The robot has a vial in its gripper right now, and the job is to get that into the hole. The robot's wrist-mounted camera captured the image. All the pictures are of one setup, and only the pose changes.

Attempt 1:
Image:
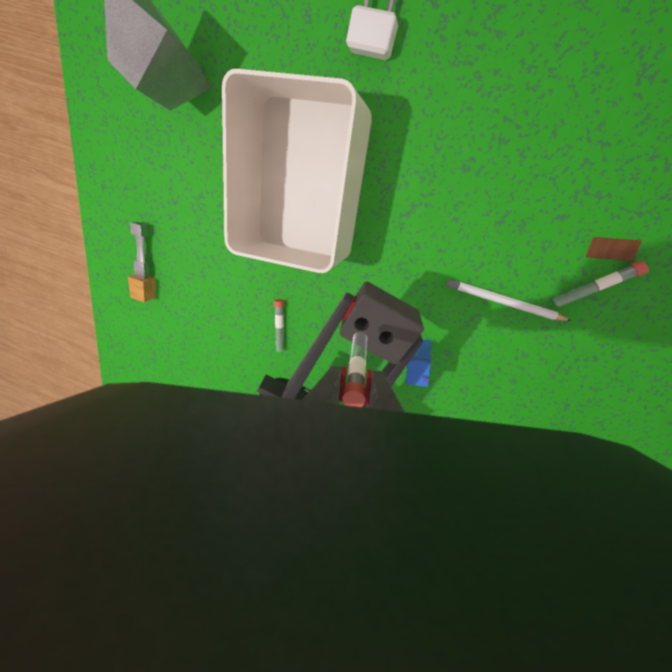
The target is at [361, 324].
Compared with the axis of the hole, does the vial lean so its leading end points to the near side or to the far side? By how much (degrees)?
0°
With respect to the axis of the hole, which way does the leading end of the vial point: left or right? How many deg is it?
0°
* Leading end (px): [360, 337]

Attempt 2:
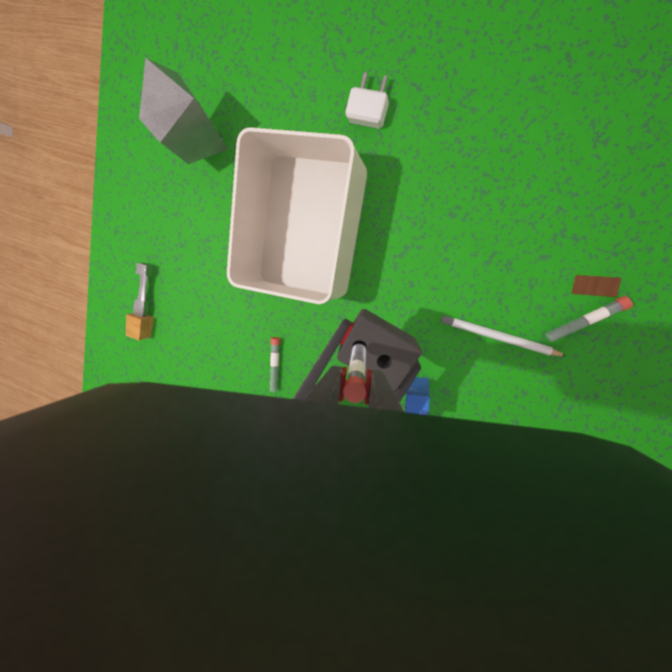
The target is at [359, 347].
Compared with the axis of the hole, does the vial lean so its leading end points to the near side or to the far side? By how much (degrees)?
0°
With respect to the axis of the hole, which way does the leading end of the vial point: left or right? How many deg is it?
0°
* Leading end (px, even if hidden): [359, 350]

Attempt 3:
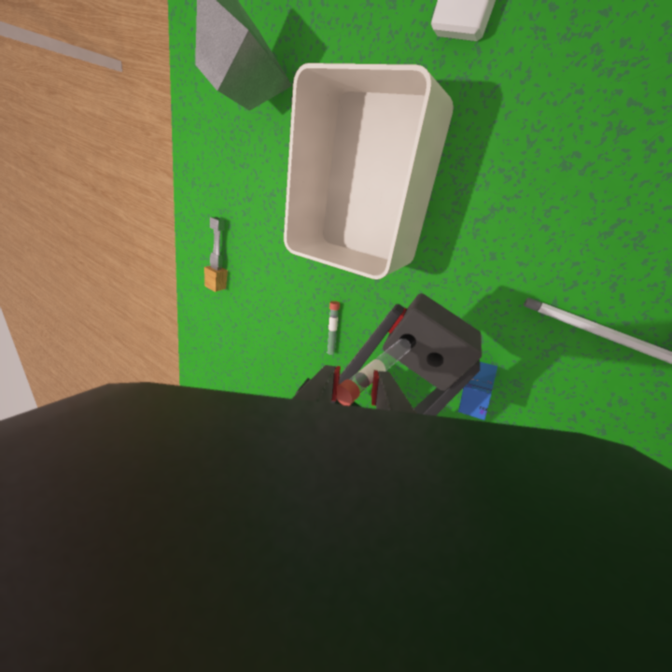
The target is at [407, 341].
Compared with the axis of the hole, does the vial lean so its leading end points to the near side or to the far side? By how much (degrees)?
4° to the near side
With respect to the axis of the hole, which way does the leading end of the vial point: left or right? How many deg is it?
17° right
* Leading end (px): [404, 345]

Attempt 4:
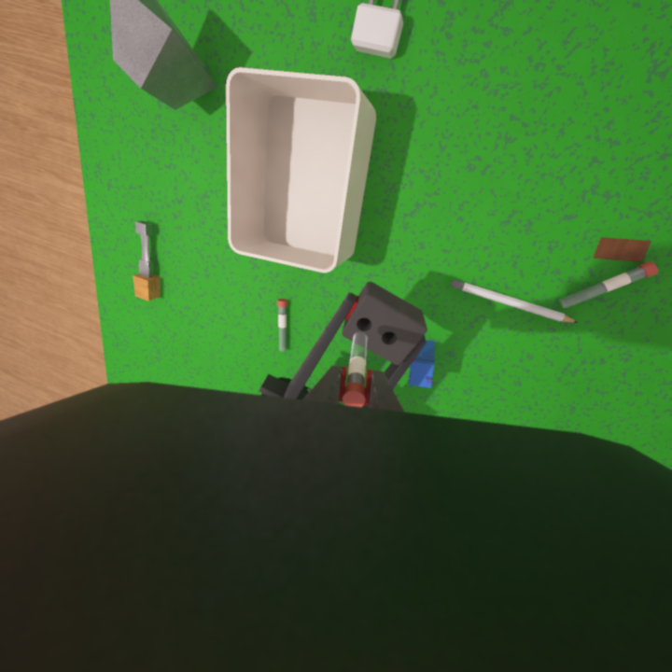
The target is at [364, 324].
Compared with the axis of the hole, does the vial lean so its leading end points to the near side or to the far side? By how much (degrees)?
0°
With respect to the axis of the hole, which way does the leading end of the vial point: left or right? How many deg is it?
1° left
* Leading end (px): [360, 337]

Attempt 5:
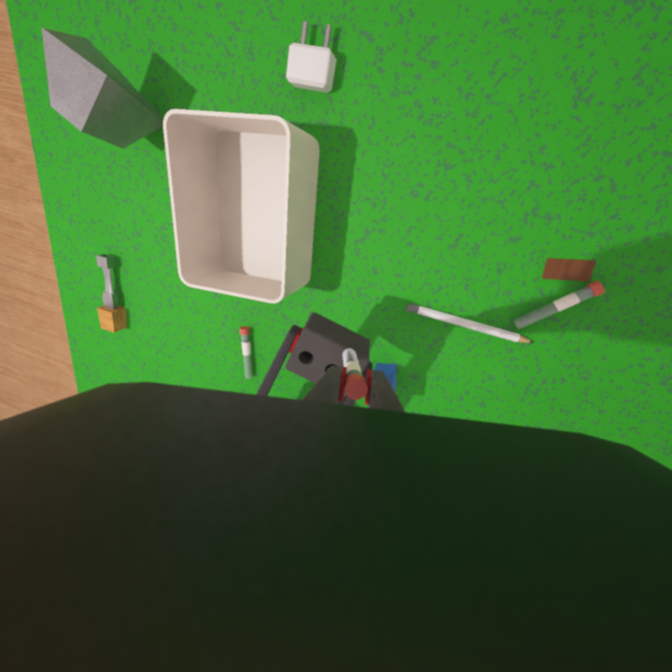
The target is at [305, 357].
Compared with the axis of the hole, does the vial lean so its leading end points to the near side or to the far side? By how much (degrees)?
16° to the far side
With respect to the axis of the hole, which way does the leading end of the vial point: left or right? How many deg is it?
3° left
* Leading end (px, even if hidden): [349, 354]

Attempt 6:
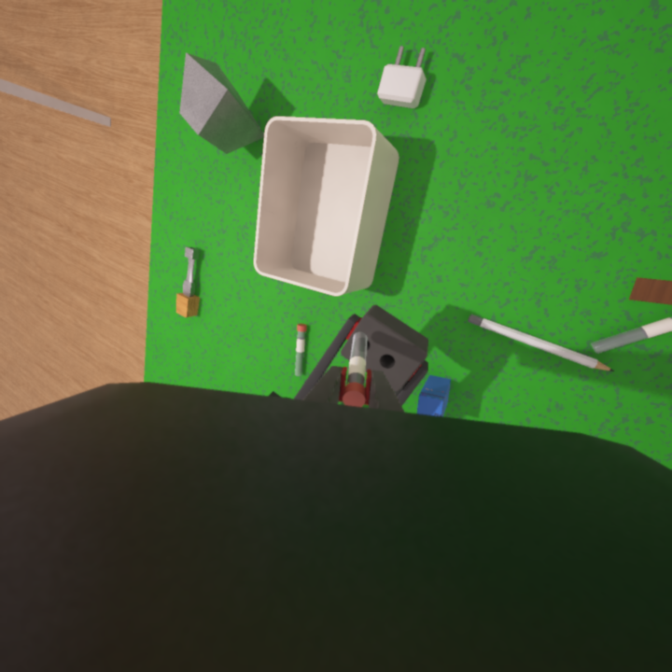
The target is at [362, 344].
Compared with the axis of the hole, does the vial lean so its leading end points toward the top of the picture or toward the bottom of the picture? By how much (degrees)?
9° up
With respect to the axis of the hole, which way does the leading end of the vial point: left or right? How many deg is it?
11° left
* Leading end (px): [360, 337]

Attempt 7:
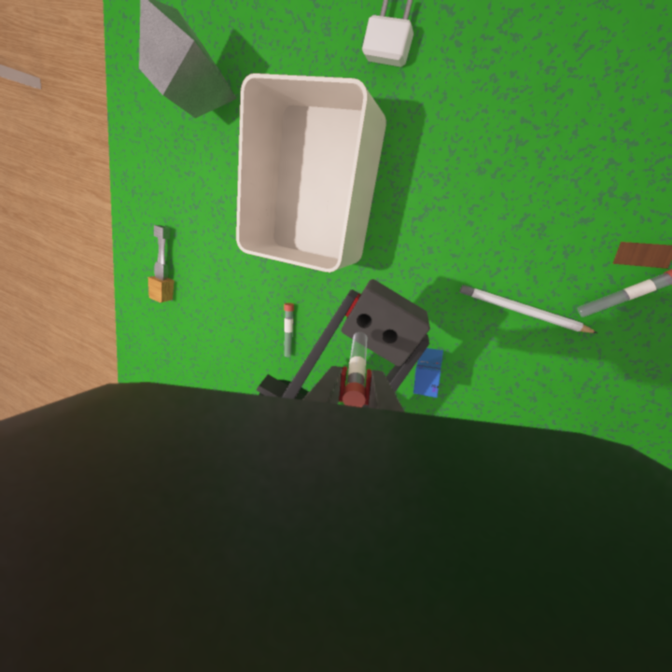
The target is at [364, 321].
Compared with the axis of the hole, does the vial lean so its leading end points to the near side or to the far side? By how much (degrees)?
3° to the near side
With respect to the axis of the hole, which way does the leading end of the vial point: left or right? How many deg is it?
6° left
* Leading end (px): [360, 337]

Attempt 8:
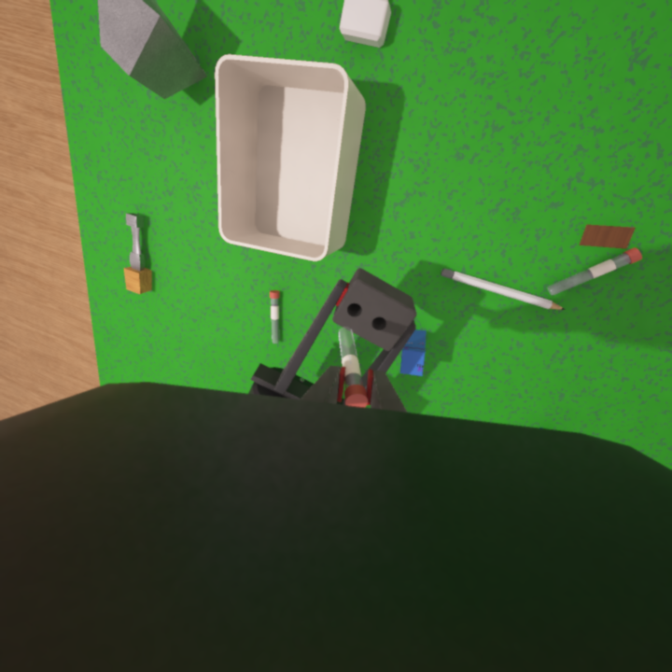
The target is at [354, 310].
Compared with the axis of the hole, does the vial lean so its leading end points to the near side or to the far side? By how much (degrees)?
3° to the near side
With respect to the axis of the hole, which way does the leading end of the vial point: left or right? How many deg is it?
11° left
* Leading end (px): [345, 331]
